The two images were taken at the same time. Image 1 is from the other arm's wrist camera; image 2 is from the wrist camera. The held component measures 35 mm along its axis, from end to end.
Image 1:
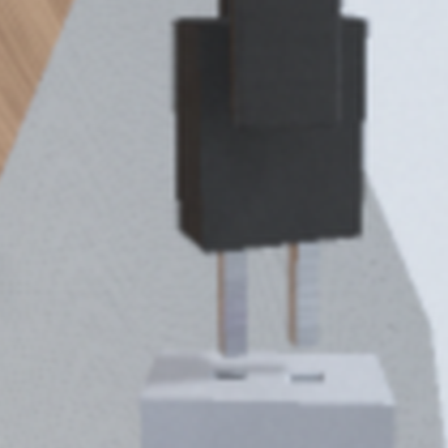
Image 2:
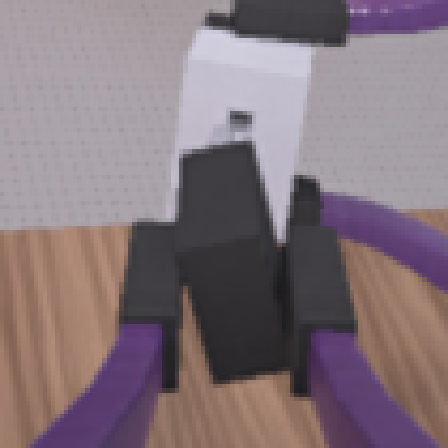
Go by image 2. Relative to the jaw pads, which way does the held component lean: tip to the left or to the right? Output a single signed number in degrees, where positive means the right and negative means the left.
0
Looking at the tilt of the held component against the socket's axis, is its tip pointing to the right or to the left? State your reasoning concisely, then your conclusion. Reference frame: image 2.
Tip at (230, 158)
30 mm back along its center line: (235, 285)
If it were straight, that would be at (198, 277)
The difference has a component of 38.1 px to the right
At about 9.34 px/mm, that's 38.1 / 9.34 = 4.1 mm
Its rear end leans asin(4.1 / 30) = 8° that way, so its tip points to the left
Final answer: Left
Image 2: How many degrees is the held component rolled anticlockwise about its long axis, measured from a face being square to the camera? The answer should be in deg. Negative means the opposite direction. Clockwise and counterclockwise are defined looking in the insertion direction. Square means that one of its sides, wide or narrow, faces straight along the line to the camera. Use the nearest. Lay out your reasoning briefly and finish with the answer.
Across its tip, its midline runs from (222, 160) to (239, 156)
Square to the camera, that would run from (222, 158) to (239, 158)
So it's rolled about 12° anticlockwise
Final answer: 12
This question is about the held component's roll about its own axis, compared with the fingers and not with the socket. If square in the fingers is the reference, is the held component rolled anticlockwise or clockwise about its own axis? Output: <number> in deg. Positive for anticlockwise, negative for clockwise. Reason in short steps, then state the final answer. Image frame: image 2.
Across its tip, its midline runs from (222, 160) to (239, 156)
Square in the fingers, that would run from (222, 158) to (239, 158)
So it's rolled about 15° anticlockwise
Final answer: 15
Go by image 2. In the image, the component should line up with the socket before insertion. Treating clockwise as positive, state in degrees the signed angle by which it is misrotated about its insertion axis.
-21°
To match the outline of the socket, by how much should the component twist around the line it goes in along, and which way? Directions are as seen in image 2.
Clockwise, 21°.
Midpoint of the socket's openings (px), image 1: (266, 375)
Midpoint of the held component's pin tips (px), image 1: (268, 348)
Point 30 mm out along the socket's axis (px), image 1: (269, 91)
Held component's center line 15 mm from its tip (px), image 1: (268, 212)
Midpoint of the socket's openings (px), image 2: (235, 150)
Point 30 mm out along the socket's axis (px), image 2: (204, 264)
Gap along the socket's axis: 2.9 mm
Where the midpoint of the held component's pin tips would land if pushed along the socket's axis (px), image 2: (233, 149)
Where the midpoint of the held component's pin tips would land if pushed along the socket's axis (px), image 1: (267, 374)
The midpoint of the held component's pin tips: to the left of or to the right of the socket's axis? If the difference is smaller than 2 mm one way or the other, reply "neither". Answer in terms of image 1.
neither
